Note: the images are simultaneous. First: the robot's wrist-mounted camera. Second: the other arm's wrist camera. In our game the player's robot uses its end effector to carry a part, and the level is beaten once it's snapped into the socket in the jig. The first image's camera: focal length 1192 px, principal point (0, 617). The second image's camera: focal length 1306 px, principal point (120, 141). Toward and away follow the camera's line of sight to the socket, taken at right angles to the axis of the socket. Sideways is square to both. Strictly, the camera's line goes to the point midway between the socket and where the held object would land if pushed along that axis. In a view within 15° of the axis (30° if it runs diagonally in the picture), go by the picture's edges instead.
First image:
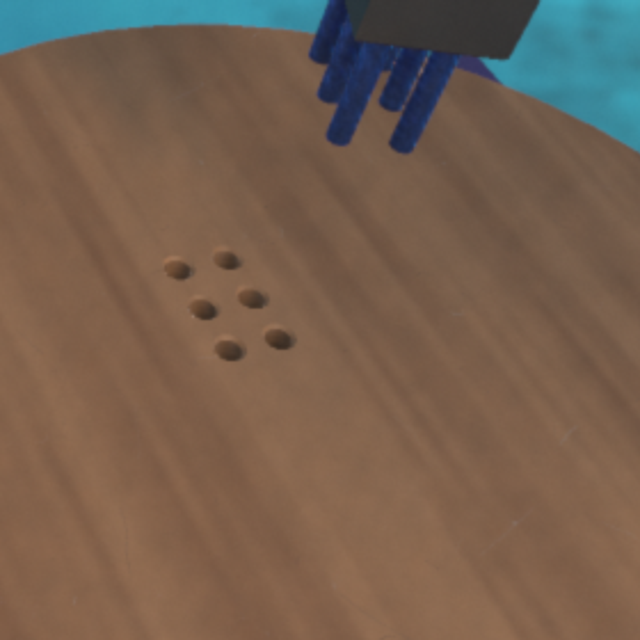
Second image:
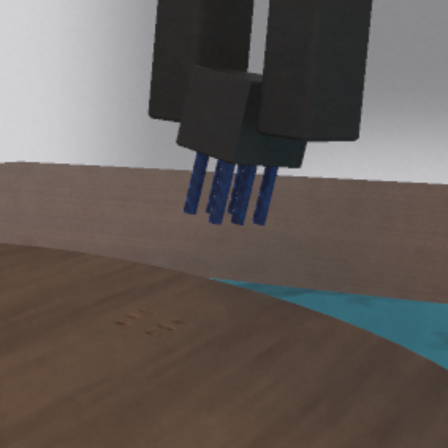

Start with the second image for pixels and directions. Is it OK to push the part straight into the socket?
Not yet. Roll the part 22° counterclockwise, as seen from its back end. Move the part 7.4 mm left. Then guide it straight in.
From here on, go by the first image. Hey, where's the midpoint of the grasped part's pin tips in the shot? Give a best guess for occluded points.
(359, 100)
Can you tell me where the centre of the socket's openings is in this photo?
(228, 301)
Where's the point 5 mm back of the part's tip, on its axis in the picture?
(385, 41)
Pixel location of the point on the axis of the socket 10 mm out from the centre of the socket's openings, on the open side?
(262, 212)
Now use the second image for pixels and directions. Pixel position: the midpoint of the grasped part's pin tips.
(224, 218)
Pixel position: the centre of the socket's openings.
(150, 321)
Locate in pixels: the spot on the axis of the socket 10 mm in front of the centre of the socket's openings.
(164, 258)
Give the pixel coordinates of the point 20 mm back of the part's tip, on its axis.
(255, 87)
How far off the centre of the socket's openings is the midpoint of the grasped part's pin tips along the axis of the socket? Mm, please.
18.0 mm
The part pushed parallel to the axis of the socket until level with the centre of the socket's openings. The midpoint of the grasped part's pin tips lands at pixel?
(198, 333)
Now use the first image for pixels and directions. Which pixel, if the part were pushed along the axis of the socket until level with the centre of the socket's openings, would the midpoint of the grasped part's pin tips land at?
(286, 272)
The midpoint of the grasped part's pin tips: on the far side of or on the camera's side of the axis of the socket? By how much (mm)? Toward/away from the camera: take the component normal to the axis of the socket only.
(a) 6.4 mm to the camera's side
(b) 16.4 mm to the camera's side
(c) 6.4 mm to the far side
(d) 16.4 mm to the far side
c
